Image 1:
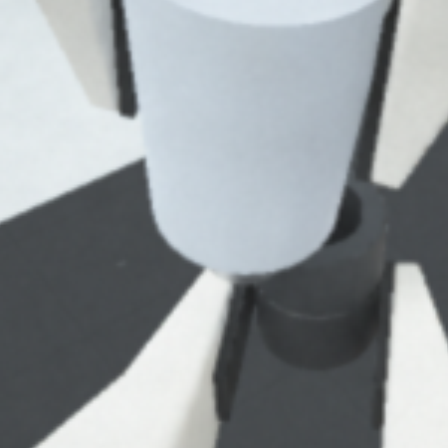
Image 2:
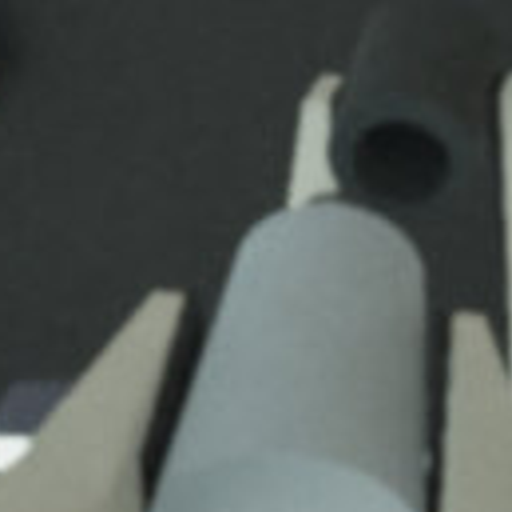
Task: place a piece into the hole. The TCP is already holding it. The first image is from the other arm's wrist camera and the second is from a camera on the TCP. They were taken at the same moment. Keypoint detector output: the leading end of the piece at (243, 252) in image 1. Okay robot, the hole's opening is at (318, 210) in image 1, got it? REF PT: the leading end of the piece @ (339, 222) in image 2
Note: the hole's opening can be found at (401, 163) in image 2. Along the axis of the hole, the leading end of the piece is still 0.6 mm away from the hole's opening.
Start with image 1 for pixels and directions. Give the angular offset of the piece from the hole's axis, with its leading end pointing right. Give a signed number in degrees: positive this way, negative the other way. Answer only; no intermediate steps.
-5

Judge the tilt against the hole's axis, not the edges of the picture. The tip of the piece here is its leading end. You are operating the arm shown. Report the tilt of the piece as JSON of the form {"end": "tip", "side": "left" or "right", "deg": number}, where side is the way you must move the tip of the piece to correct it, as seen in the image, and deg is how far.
{"end": "tip", "side": "right", "deg": 5}

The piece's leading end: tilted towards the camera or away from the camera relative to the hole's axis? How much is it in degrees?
away, 1°

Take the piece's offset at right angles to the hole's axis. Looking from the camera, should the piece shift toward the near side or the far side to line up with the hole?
Far side

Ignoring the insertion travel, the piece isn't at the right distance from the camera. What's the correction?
Move it farther from the camera.

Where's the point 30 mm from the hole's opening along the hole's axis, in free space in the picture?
(318, 20)

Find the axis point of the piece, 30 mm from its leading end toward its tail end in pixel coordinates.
(254, 64)

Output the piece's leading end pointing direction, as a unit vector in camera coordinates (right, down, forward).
[-0.17, 0.66, 0.73]

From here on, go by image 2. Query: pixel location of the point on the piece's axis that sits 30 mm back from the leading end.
(307, 418)

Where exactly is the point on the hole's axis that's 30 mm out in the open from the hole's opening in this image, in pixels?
(349, 354)

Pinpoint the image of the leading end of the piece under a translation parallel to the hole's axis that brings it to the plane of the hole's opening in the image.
(340, 219)

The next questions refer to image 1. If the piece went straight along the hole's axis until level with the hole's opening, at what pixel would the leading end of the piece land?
(243, 255)

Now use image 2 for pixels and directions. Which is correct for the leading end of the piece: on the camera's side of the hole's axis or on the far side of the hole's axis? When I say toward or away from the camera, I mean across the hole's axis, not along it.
far side

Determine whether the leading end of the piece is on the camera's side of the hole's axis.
no
